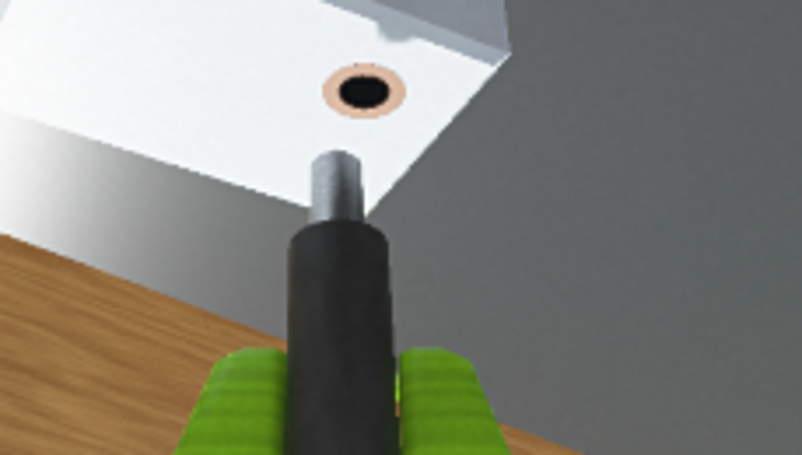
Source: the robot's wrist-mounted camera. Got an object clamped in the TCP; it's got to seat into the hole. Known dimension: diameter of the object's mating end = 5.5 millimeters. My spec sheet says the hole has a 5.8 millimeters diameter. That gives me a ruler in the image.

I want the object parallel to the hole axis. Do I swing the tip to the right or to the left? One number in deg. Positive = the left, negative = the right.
-2

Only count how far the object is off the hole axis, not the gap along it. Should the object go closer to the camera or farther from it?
Closer

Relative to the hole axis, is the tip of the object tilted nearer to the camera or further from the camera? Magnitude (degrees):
Nearer, 1°

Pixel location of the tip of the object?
[336, 160]

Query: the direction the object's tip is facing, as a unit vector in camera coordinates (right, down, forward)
[-0.03, -0.71, 0.70]

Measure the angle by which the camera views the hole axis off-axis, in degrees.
48°

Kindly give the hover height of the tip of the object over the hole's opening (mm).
8.0 mm

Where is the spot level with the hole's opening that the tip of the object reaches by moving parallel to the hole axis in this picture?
[337, 103]
